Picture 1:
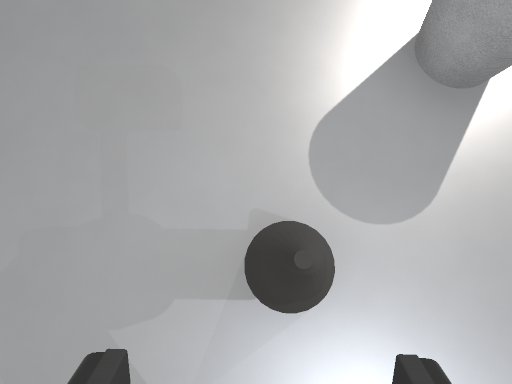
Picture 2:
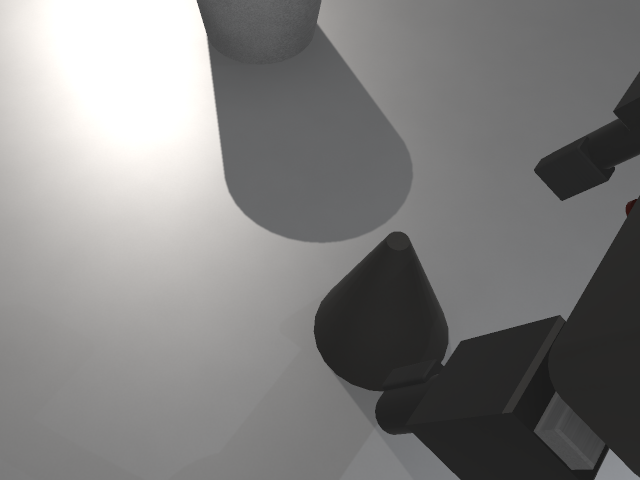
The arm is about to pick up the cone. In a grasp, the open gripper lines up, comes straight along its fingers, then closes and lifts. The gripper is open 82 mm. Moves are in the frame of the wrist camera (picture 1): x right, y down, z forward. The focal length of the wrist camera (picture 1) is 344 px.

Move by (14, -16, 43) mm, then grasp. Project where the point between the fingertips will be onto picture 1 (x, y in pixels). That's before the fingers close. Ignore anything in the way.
(292, 282)

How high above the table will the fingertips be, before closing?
57 mm

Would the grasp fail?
Yes.

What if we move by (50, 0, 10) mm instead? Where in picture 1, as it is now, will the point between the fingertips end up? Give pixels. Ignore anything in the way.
(408, 354)
